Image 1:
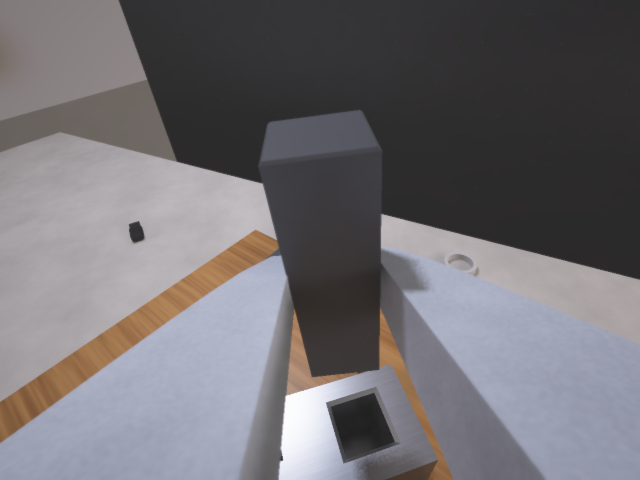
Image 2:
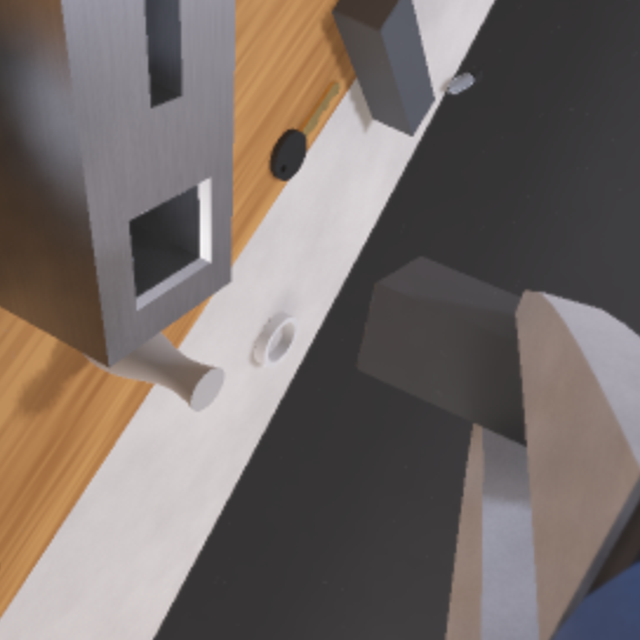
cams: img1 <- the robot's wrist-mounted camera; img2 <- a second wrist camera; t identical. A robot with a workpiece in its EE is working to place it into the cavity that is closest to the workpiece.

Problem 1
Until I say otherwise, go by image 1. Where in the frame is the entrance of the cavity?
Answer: [361, 421]
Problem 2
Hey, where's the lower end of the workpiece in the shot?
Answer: [341, 344]
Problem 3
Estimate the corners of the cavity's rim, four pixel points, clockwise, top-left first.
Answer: [330, 405], [374, 390], [395, 440], [346, 457]
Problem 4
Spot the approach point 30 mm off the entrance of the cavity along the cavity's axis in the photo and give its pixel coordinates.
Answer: [363, 394]
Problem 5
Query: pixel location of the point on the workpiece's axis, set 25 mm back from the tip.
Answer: [337, 304]
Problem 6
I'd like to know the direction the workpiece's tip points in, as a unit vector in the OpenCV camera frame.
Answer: [0.11, 0.77, 0.63]
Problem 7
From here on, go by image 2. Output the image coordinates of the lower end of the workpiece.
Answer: [387, 310]
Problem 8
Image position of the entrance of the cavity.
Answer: [173, 243]
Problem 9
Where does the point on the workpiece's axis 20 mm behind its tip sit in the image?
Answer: [456, 340]
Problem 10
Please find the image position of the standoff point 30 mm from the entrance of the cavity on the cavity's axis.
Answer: [264, 290]
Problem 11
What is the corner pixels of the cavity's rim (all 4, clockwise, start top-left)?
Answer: [135, 224], [205, 186], [205, 260], [141, 301]
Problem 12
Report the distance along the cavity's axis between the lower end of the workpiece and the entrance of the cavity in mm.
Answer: 62.8 mm
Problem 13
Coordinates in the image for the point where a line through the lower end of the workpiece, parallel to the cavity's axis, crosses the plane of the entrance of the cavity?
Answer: [189, 211]
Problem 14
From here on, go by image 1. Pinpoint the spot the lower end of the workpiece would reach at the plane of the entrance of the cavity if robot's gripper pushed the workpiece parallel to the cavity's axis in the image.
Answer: [343, 413]
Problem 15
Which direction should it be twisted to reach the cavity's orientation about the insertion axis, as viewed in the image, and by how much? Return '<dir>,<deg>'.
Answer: counterclockwise,13
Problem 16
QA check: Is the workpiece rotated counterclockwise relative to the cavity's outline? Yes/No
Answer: No
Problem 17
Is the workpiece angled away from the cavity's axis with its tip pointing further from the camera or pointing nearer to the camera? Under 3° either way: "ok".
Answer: ok
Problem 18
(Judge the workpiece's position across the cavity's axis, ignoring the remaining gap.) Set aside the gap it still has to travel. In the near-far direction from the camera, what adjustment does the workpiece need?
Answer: Move it nearer the camera.
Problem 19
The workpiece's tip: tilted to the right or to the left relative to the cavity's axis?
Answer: Right
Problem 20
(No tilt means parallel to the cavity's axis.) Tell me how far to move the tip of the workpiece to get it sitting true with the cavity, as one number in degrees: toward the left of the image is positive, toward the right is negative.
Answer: 3°
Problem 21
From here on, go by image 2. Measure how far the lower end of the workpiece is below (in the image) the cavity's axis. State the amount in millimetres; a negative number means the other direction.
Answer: -9.9
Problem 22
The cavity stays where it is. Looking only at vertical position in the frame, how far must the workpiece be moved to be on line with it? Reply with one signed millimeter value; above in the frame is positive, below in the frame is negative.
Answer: -9.9 mm
